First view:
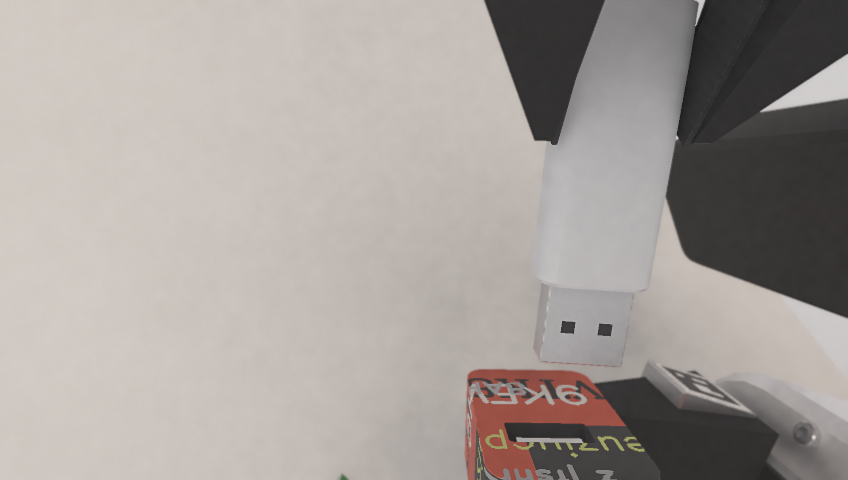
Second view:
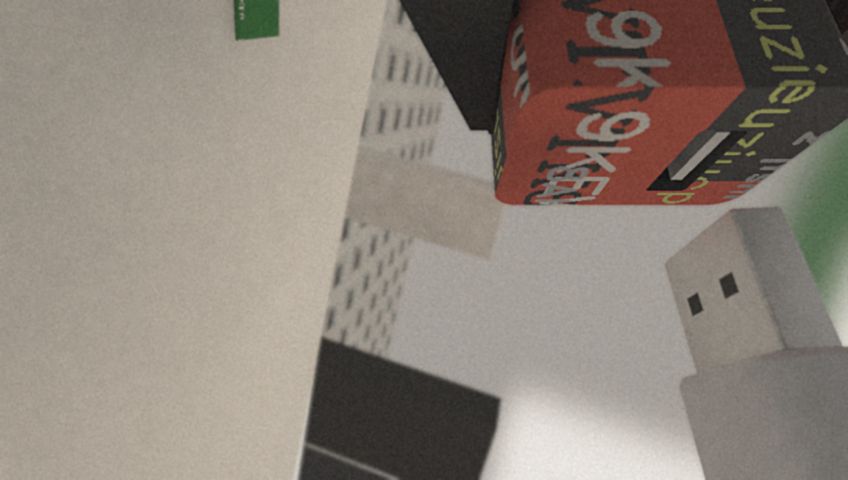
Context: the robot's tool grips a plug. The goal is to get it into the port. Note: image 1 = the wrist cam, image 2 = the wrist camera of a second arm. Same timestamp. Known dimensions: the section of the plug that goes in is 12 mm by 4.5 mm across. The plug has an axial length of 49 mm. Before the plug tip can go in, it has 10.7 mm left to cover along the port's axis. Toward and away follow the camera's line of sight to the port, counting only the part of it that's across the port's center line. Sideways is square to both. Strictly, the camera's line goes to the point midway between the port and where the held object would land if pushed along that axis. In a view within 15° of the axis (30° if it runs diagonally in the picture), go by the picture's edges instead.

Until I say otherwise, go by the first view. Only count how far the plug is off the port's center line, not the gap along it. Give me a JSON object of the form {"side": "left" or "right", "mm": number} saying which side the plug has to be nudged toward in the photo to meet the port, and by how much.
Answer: {"side": "left", "mm": 3}

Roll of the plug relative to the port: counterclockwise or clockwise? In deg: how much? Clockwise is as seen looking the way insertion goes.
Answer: 0 degrees

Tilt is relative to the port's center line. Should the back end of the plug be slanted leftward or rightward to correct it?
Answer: It should be slanted leftward.

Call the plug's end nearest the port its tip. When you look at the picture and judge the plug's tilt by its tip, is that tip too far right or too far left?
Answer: The tip is too far left.

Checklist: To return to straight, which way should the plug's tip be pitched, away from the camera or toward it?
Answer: The tip should be pitched 2° toward the camera.

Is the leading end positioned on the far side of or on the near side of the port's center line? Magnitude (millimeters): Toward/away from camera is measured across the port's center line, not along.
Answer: far side, 3 mm

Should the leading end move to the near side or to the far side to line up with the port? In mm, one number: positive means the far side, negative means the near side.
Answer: -3

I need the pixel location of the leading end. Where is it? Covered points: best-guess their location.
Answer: (575, 358)

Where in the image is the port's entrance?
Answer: (548, 432)

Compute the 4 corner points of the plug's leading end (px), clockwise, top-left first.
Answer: (532, 348), (609, 354), (622, 368), (539, 362)

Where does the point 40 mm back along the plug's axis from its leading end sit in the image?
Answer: (618, 77)

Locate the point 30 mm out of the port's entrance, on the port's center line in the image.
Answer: (561, 231)

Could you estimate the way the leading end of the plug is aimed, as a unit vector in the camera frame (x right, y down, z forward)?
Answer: [-0.07, 0.98, 0.21]

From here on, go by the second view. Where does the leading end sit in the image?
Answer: (715, 237)

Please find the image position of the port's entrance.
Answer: (691, 164)

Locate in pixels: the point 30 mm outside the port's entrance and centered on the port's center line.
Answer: (768, 459)

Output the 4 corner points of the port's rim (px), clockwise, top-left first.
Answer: (700, 130), (750, 130), (684, 190), (644, 190)

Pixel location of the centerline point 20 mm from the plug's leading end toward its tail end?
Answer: (799, 472)

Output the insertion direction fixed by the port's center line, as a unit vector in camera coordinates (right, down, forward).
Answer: [0.00, -0.92, 0.38]

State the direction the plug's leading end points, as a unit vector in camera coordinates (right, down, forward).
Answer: [-0.05, -0.90, 0.43]

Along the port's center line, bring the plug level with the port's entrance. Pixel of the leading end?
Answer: (690, 143)

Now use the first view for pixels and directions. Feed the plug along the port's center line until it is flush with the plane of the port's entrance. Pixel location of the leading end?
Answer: (570, 424)

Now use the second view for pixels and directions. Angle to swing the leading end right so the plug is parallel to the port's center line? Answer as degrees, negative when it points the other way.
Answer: 4

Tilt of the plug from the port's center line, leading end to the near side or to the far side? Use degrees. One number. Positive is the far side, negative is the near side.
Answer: 1
